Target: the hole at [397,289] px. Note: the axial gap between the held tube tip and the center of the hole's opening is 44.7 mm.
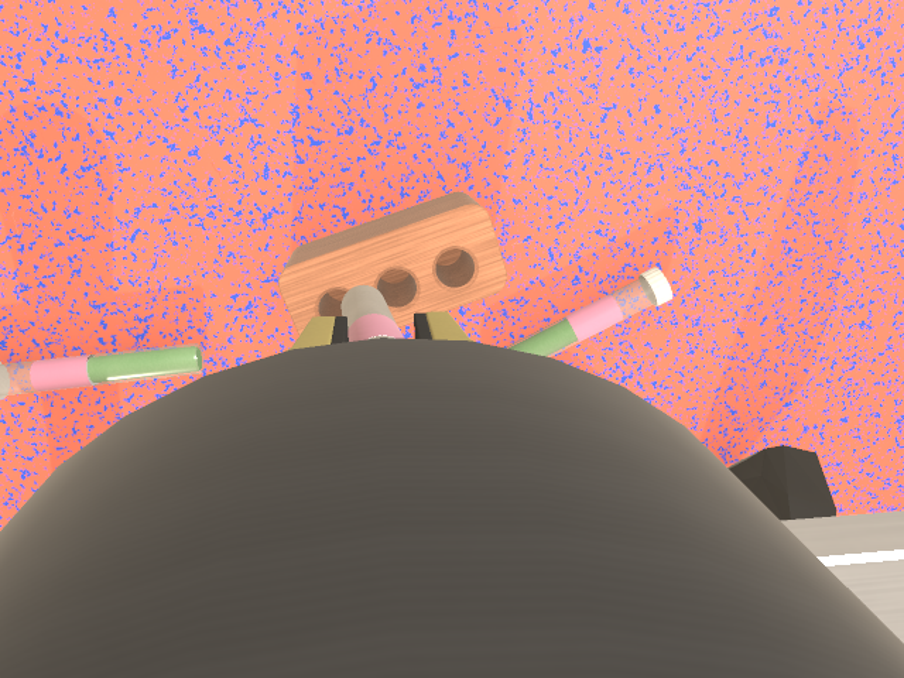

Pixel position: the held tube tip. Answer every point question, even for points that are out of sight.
(363, 306)
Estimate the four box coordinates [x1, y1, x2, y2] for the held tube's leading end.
[343, 286, 382, 325]
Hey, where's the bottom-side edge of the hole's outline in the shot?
(397, 308)
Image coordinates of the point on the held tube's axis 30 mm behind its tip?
(371, 331)
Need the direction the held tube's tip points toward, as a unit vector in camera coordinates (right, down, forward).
[-0.18, -0.23, 0.96]
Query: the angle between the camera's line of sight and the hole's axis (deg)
15°
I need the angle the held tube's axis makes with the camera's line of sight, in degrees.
11°
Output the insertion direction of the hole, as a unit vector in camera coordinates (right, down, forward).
[-0.11, -0.32, 0.94]
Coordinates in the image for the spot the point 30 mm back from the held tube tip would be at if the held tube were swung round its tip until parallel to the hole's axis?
(361, 343)
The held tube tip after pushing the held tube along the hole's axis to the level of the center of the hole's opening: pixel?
(364, 268)
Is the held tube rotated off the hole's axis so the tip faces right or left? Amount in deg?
Left, 4°
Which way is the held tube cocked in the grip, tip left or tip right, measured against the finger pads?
Left
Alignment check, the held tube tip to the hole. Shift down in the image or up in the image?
Down
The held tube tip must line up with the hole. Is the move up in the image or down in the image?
Down
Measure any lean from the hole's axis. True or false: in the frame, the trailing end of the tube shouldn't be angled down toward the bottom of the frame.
False
